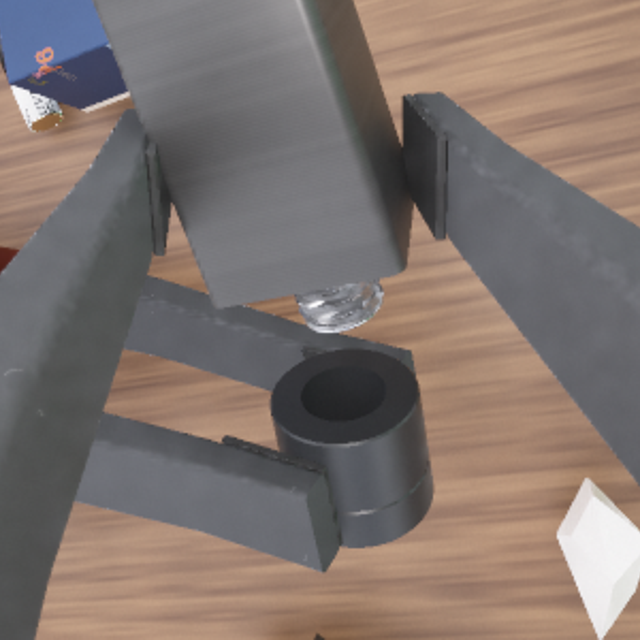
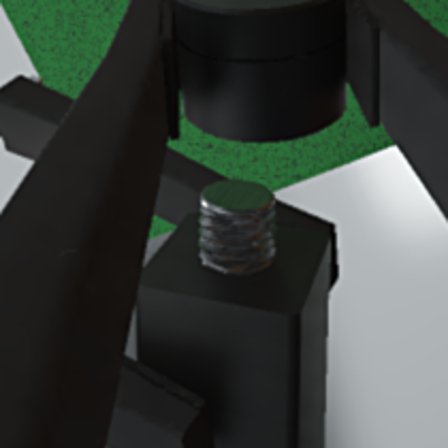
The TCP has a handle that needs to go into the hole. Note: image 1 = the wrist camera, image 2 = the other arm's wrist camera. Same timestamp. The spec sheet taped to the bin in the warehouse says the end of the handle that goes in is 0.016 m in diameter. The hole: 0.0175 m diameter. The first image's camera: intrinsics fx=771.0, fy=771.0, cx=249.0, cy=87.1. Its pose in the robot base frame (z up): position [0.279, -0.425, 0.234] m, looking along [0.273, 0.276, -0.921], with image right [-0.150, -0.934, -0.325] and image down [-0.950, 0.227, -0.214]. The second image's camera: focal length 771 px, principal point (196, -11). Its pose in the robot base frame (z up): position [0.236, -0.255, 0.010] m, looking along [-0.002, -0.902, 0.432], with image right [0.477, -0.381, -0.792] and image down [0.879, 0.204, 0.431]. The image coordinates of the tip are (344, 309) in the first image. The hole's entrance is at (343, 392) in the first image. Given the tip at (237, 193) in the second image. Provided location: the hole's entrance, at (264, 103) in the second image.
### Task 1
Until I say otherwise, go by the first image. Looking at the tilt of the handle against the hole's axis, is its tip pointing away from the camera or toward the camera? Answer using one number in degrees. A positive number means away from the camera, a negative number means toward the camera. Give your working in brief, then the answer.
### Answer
If it were straight, the handle would be seen about 59° from end-on
It's seen about 61° from end-on
Its tail end leans 61 - 59 = 2° away from the camera, so its tip points toward the camera
=> -2

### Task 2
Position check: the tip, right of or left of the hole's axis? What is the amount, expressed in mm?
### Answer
2.9 mm right

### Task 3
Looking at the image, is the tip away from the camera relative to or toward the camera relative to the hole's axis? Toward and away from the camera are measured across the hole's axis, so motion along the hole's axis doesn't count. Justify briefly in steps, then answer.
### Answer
The first image: tip at (344, 309), hole at (343, 392)
The second image: tip at (237, 193), hole at (264, 103)
Let g be the gap along the axis, d the offset away from the first image's camera, and s the offset to the right in the first image
s ≈ 2.9 mm
In the first image it looks 14.0 mm out along the axis: 0.81 g + 0.59 d - 0.01 s = 14.0
In the second image it looks -6.4 mm across the axis (right is positive): 0.87 d + 0.5 s = -6.4
Solving: g = 23.9 mm, d = -9.0 mm
=> Toward

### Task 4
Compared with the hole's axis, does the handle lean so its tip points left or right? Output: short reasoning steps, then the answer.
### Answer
Tip at (344, 309)
50 mm back along its center line: (253, 56)
If it were straight, that would be at (300, 46)
The difference has a component of 48.0 px left
At about 5.9 px/mm, that's 48.0 / 5.9 = 8.1 mm
Its tail end leans asin(8.1 / 50) = 9° that way, so its tip points right
=> Right

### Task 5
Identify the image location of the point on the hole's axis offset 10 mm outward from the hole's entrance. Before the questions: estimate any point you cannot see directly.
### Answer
(335, 349)

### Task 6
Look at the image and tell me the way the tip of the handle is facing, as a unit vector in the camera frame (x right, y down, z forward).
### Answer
[0.34, 0.92, 0.20]

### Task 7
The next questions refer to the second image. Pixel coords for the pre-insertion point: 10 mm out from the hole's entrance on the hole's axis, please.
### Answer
(266, 150)

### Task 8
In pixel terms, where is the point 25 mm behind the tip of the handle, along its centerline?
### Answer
(237, 305)

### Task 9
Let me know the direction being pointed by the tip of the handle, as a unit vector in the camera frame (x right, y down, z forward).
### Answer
[-0.01, -0.99, -0.17]

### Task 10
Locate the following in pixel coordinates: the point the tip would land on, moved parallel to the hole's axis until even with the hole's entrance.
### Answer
(230, 88)

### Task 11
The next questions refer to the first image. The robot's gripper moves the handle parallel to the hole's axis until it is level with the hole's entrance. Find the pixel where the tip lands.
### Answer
(363, 419)

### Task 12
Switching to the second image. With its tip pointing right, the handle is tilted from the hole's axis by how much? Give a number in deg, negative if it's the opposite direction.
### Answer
4

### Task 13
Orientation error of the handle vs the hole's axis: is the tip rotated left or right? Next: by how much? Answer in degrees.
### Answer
4° right

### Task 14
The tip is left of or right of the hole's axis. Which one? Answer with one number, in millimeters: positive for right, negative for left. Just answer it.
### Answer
-6.2
